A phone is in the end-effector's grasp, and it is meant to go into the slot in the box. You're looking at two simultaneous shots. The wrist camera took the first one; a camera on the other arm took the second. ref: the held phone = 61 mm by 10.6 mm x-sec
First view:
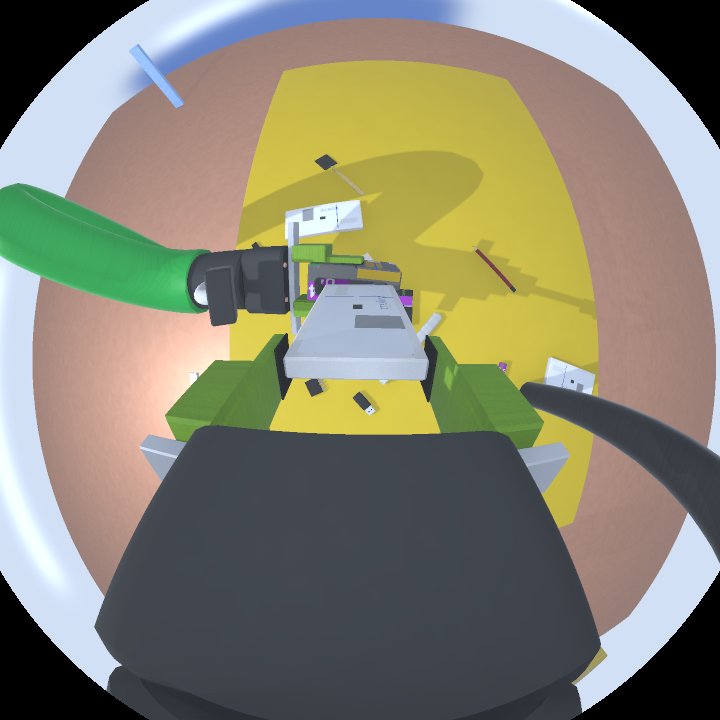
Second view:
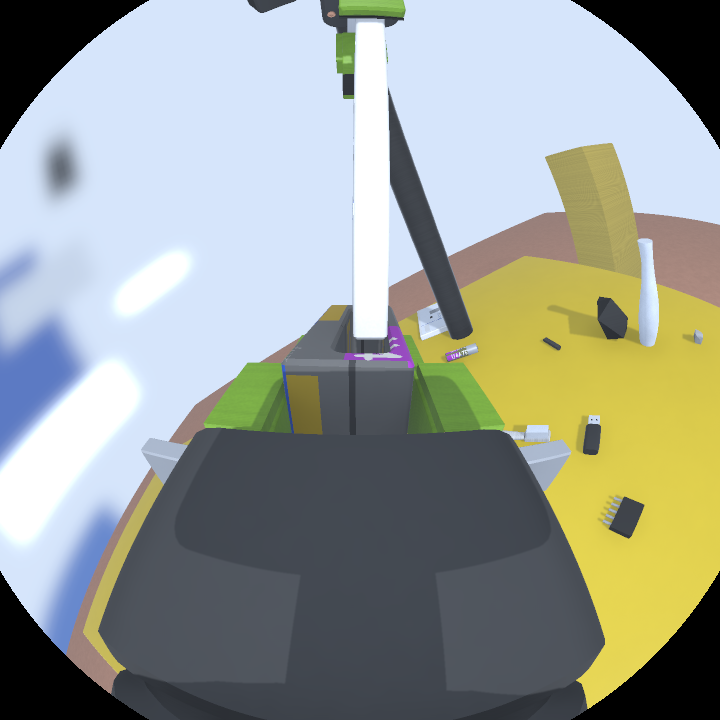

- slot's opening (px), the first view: (351, 289)

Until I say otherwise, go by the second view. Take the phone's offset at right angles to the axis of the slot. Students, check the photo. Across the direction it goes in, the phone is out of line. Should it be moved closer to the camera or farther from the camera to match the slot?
Closer

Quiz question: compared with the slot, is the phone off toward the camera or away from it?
Away from it
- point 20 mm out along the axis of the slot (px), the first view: (350, 294)
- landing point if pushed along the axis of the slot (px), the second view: (365, 319)

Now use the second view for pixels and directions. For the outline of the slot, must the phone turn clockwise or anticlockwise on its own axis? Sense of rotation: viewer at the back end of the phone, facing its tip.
clockwise

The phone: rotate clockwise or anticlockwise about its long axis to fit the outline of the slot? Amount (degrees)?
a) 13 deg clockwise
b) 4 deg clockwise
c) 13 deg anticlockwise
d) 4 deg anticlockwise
b
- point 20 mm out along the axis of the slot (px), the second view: (365, 272)
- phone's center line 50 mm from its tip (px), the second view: (366, 199)
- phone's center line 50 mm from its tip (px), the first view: (358, 306)
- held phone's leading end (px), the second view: (365, 318)
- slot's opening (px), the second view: (365, 323)
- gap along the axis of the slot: 0 mm
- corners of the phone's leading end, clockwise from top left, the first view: (326, 285), (392, 286), (391, 295), (326, 294)
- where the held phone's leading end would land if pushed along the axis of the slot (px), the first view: (359, 289)
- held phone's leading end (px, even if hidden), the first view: (359, 289)
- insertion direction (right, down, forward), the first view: [0.01, -0.49, 0.87]

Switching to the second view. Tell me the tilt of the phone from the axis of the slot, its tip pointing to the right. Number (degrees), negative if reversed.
0

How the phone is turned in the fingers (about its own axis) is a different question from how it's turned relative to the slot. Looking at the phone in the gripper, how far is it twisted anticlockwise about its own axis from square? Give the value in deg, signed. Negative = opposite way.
0

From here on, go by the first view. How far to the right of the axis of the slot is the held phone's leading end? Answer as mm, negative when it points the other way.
7

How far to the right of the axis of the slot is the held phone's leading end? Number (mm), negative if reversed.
7
